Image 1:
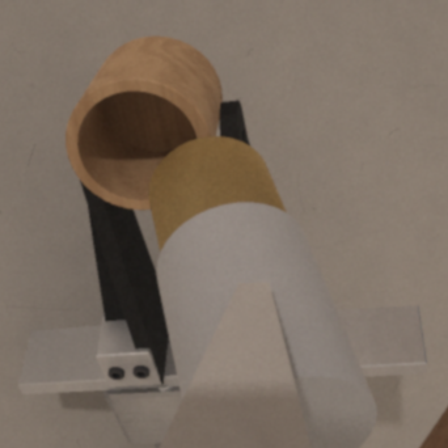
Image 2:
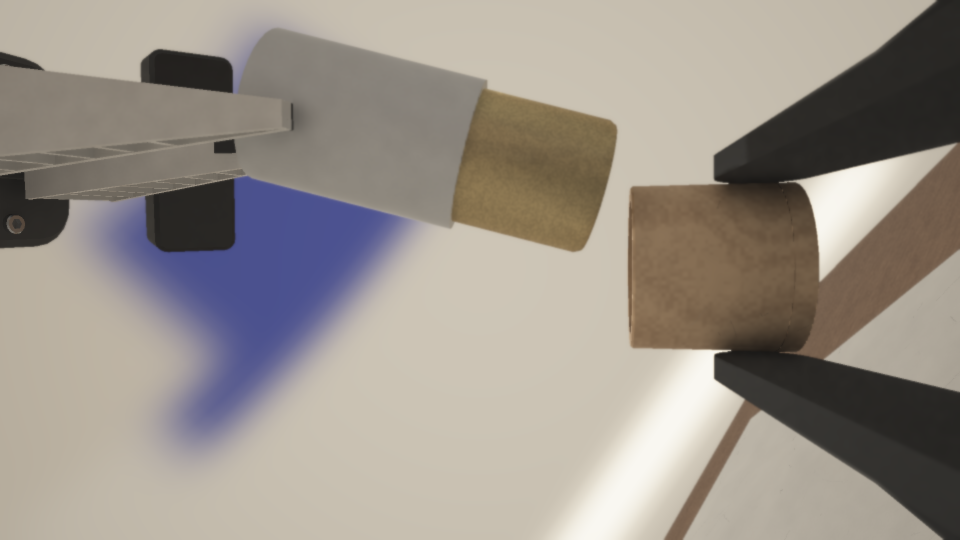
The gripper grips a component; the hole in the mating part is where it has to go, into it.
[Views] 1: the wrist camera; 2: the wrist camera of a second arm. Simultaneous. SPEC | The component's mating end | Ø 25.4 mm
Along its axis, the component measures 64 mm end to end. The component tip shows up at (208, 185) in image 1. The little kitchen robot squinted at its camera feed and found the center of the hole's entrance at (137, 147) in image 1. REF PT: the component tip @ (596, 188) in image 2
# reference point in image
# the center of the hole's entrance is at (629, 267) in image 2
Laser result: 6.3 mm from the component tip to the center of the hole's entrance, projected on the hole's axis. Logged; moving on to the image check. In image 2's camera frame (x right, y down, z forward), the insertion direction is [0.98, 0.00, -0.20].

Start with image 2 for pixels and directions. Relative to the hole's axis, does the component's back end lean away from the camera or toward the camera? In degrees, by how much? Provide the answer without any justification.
9 degrees toward
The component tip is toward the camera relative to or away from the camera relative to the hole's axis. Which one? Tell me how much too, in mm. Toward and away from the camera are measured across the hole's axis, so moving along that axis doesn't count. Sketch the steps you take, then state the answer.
Image 2: tip at (596, 188), hole at (629, 267)
Image 1: tip at (208, 185), hole at (137, 147)
Let g be the gap along the axis, d the offset away from image 2's camera, and s the offset downward in image 2
s ≈ -15.2 mm
In image 2 it looks 6.1 mm out along the axis: 1.0 g + 0.03 d = 6.1
In image 1 it looks 1.9 mm out along the axis: 0.47 g - 0.78 d + 0.41 s = 1.9
Solving: g = 6.3 mm, d = -6.6 mm
=> 6.6 mm toward
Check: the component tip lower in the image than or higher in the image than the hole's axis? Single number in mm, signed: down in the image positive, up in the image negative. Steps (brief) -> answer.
Tip at (596, 188), hole at (629, 267)
Gap along the axis ≈ 6.3 mm
Pushed straight in, it lands at (631, 187)
Its miss has a component of 79.4 px up in the image
Scale that way ≈ 5.21 px/mm
Offset = 79.4 / 5.21 = 15.2 mm
=> -15.2
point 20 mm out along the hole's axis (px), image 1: (119, 192)
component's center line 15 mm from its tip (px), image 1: (222, 230)
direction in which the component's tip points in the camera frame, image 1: [-0.20, -0.76, 0.61]
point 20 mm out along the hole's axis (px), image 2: (529, 267)
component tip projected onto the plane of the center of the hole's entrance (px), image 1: (211, 171)
